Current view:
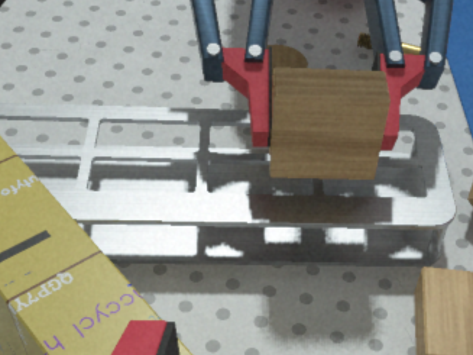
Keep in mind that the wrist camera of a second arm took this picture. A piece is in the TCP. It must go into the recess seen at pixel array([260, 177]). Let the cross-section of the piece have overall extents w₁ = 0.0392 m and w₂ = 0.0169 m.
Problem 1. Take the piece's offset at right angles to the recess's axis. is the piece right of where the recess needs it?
yes
